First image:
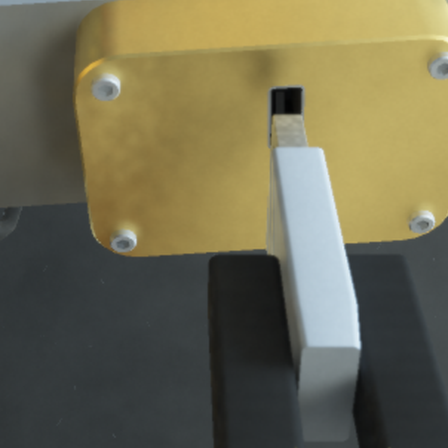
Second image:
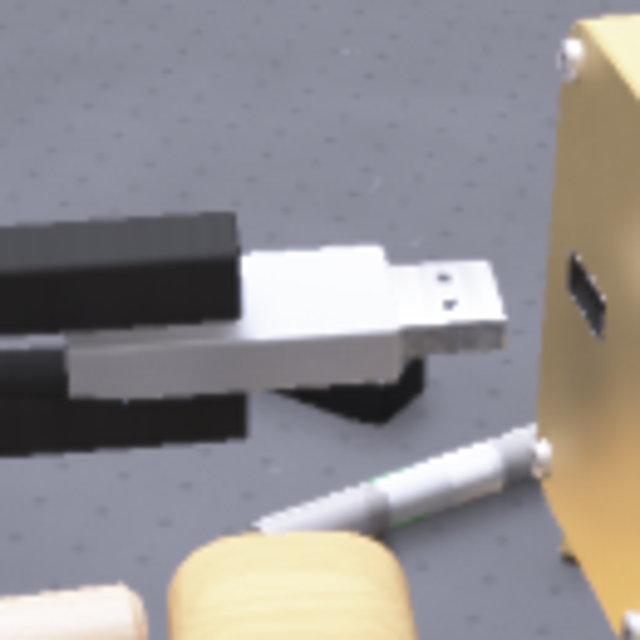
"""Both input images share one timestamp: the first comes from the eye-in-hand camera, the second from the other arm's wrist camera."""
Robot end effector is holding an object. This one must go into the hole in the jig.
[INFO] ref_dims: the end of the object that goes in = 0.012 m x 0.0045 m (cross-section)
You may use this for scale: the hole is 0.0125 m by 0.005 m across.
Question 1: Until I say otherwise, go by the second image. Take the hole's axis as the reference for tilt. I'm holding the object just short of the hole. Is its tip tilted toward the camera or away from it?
Toward the camera.
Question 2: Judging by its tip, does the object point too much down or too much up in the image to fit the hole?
down
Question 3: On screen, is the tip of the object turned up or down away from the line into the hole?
down
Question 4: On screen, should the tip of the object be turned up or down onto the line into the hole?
up
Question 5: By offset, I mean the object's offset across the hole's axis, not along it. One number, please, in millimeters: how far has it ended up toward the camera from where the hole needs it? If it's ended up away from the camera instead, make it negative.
-2.9 mm
